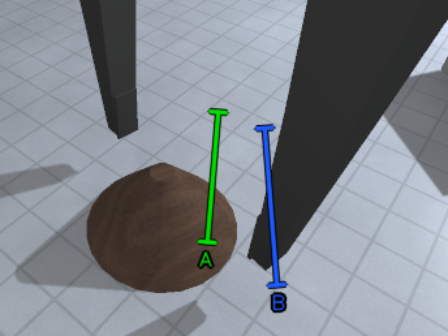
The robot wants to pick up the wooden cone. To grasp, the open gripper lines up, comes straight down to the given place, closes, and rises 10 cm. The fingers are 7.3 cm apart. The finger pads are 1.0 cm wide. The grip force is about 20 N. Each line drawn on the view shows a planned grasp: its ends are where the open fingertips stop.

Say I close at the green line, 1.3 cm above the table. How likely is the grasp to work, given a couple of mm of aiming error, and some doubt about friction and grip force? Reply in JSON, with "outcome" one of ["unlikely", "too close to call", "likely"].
{"outcome": "unlikely"}
